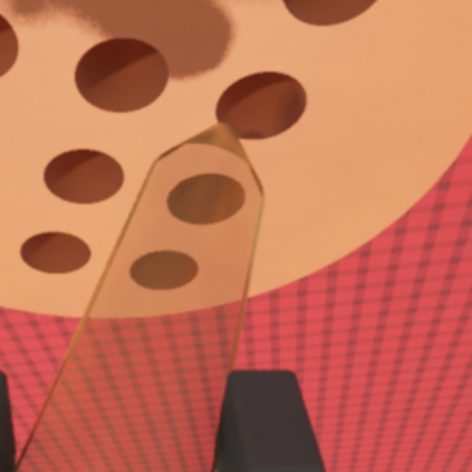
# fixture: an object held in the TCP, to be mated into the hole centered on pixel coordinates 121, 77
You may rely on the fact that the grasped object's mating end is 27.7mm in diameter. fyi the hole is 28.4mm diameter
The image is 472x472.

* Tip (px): (222, 133)
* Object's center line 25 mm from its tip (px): (203, 193)
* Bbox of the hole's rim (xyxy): [74, 37, 168, 112]
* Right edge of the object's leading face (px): (235, 134)
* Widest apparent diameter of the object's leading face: 27 px
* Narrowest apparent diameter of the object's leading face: 21 px
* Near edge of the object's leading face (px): (222, 122)
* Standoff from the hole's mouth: 26.5 mm
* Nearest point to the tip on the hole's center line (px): (124, 137)
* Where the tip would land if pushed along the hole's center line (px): (208, 73)
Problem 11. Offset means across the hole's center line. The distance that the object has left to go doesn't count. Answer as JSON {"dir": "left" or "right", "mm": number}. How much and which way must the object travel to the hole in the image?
{"dir": "left", "mm": 25.7}
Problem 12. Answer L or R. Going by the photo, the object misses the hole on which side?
R
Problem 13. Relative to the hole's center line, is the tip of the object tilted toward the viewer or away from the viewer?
Away
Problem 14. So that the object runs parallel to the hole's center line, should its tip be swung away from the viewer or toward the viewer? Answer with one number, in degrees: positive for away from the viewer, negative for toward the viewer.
-11
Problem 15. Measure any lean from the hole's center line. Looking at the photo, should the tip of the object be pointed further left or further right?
It should be pointed further left.
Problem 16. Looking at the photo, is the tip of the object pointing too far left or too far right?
It's pointing too far right.
